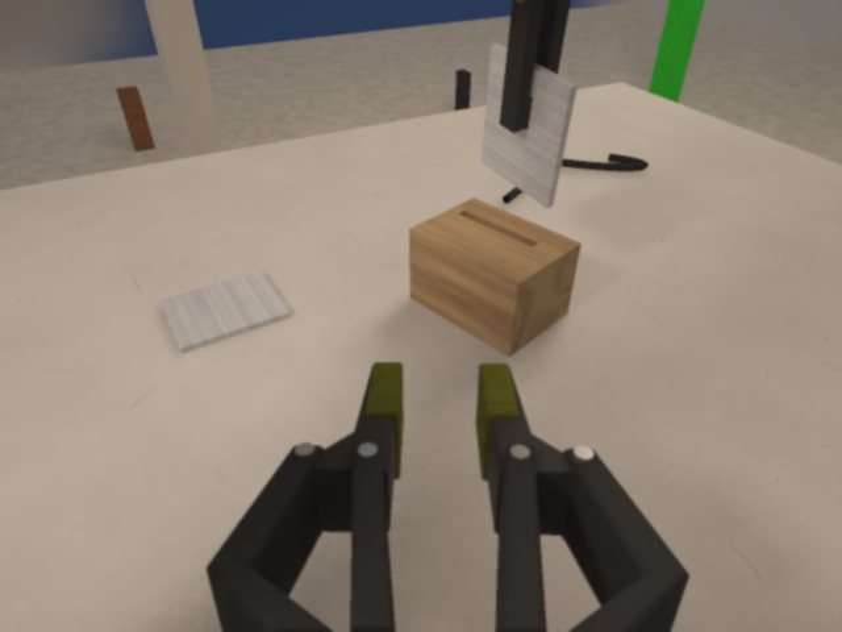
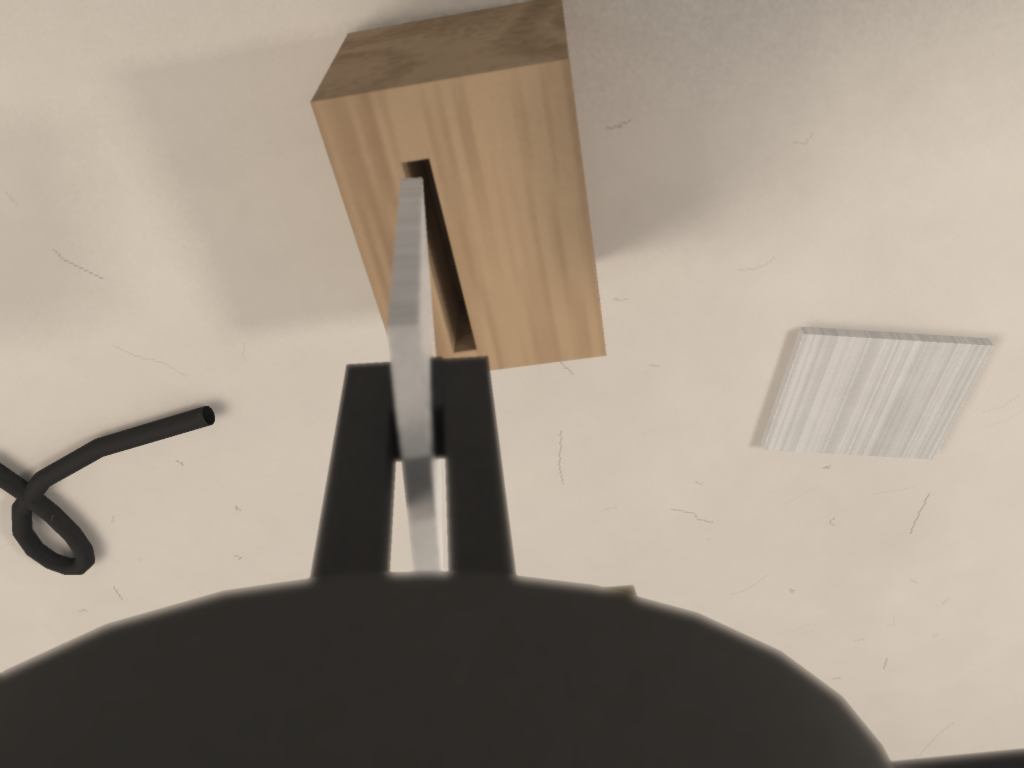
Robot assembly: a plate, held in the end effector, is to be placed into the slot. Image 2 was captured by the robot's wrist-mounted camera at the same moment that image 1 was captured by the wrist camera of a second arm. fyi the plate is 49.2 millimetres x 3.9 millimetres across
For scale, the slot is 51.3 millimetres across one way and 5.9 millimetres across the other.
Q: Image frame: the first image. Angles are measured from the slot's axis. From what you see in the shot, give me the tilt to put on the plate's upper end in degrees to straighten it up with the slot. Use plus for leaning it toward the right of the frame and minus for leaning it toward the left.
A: -2°
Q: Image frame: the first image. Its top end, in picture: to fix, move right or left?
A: left
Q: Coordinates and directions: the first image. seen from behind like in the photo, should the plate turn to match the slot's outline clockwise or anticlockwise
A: anticlockwise
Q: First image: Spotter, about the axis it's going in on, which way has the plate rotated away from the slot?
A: Clockwise
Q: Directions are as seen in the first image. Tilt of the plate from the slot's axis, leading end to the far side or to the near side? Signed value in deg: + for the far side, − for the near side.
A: 10
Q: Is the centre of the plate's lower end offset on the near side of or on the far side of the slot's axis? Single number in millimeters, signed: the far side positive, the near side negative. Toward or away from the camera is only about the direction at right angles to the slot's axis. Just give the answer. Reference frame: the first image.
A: -5.6
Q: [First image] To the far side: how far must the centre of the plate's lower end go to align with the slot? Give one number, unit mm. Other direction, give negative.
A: 5.6
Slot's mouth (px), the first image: (497, 227)
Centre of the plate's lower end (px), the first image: (515, 183)
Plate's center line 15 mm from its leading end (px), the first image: (519, 156)
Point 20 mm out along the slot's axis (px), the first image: (500, 193)
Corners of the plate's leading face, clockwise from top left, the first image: (481, 161), (486, 159), (552, 206), (547, 209)
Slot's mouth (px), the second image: (442, 264)
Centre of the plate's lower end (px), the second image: (421, 300)
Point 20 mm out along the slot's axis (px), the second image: (434, 312)
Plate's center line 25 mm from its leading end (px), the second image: (420, 361)
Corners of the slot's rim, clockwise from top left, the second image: (402, 163), (429, 158), (476, 350), (453, 353)
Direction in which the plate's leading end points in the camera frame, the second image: [-0.09, -0.51, 0.85]
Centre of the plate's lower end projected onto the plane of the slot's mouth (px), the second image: (434, 229)
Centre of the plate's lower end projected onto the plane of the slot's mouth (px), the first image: (510, 233)
